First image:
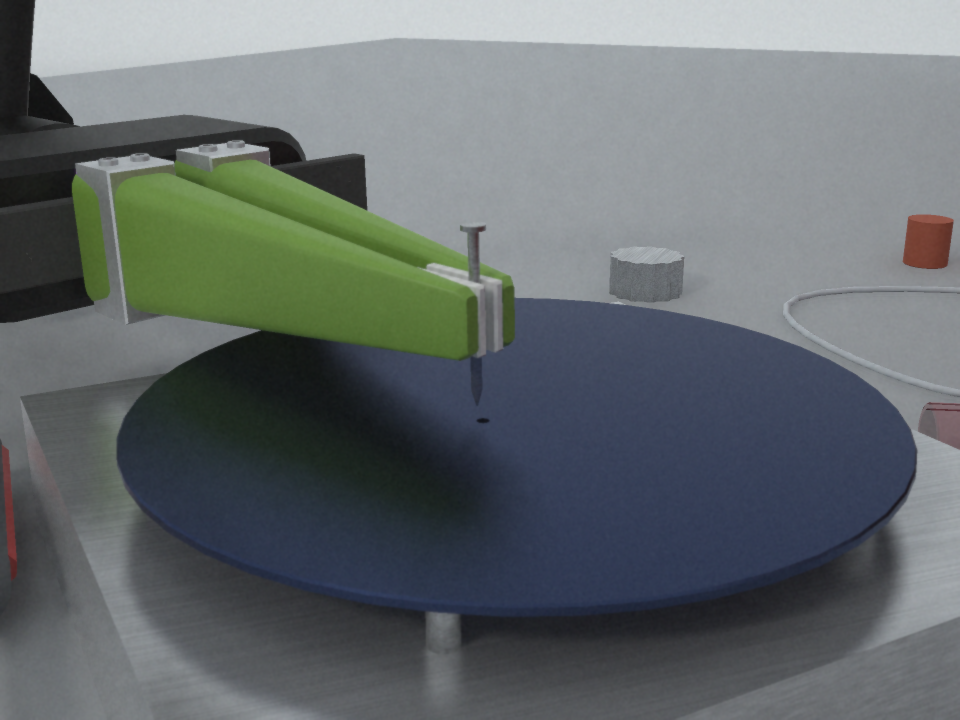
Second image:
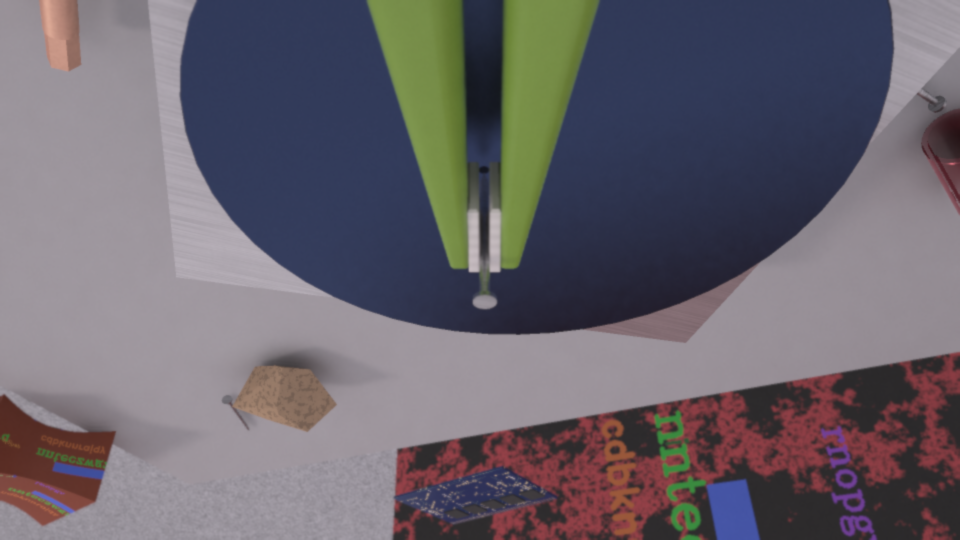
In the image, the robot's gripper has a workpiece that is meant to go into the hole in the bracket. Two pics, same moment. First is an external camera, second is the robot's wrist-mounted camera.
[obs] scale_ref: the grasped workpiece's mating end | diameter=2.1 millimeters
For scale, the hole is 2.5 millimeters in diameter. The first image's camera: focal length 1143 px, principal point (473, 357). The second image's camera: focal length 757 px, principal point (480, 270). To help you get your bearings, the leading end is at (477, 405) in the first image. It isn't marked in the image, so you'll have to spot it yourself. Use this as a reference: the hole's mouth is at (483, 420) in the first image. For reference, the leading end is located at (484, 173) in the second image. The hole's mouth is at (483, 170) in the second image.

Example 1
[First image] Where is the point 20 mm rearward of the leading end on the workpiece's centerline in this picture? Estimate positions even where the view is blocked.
(474, 303)
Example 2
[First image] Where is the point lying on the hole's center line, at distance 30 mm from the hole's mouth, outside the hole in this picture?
(483, 264)
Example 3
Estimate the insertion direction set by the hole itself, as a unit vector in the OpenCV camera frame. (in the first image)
[0.00, 0.94, 0.33]
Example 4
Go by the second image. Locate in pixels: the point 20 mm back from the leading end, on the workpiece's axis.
(484, 243)
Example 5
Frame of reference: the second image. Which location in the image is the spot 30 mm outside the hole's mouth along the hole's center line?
(486, 278)
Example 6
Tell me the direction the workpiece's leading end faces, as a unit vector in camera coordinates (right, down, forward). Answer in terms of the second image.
[0.00, -0.80, 0.60]
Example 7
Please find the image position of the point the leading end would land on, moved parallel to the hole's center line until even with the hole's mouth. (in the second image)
(483, 164)
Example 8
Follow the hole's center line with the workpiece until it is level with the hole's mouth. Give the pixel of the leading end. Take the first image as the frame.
(477, 418)
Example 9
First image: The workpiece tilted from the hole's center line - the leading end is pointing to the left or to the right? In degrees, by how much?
1 degree right
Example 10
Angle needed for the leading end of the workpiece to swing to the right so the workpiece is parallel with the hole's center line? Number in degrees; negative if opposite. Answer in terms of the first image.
-1
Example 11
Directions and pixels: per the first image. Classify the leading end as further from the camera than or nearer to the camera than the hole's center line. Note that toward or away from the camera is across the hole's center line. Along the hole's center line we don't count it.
further
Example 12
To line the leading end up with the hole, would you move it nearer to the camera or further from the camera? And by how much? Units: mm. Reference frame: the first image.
1.2 mm nearer
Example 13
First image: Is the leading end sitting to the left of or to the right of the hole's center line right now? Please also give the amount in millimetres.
1.1 mm left
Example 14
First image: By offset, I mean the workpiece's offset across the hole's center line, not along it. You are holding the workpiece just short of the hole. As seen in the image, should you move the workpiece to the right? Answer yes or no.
Yes
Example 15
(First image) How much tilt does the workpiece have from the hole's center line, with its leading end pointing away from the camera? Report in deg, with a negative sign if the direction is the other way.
0
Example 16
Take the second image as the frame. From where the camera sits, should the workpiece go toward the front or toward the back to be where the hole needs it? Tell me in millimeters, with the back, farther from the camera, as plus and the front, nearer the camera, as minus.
+1.6 mm
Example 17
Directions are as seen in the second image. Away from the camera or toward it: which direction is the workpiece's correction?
Away from the camera.
